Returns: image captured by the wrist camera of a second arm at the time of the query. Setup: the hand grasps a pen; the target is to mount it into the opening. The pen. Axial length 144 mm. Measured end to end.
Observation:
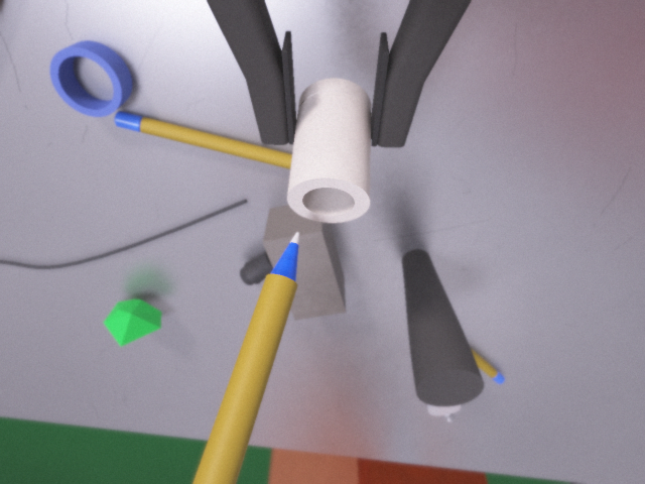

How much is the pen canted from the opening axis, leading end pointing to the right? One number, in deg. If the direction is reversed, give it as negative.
11

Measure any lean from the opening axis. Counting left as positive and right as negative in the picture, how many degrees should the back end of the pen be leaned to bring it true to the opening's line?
-11°

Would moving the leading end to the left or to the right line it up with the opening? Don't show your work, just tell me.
right

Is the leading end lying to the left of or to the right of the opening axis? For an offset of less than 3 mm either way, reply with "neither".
left
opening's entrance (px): (328, 202)
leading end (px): (298, 233)
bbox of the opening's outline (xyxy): [302, 187, 354, 215]
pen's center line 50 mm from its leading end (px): (237, 413)
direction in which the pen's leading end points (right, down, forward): [0.26, -0.86, 0.43]
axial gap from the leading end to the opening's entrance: 11 mm
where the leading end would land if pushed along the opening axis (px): (301, 200)
